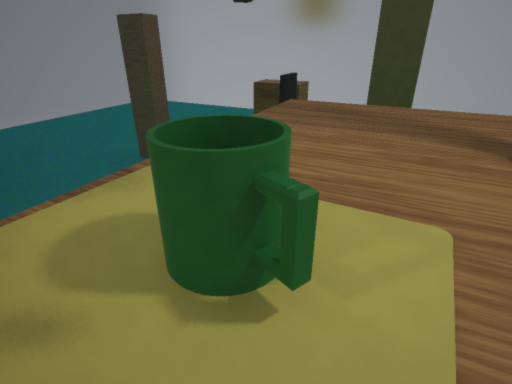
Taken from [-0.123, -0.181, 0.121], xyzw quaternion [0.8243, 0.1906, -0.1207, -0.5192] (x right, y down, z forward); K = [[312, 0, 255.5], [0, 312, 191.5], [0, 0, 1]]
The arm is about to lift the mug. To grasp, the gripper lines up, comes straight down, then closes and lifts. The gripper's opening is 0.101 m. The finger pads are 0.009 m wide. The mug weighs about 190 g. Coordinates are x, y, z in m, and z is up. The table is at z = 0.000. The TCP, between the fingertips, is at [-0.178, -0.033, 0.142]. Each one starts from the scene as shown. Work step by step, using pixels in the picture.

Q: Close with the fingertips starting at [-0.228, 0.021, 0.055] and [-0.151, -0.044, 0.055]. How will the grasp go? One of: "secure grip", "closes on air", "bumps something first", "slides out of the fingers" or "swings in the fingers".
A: Open fingertips: [248, 140] and [329, 195]
Their height above the table: 0.055 m
Way in: clear.
The fingers overlap it by 0.025 m from their tips.
They meet a corner or a slope.
That's too steep for friction to hold.
Answer: slides out of the fingers

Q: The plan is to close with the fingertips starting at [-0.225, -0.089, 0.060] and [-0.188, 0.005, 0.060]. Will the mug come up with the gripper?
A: Open fingertips: [143, 191] and [292, 146]
Their height above the table: 0.060 m
Way in: clear.
The fingers overlap it by 0.020 m from their tips.
Width at the pads: 0.073 m
Once gripped, the pads press on it head-on.
Weight: about 190 g
Center of mass: [230, 210], 0.002 m horizontally from the middle of where it's gripped
The pads can hold that.
Answer: Yes.
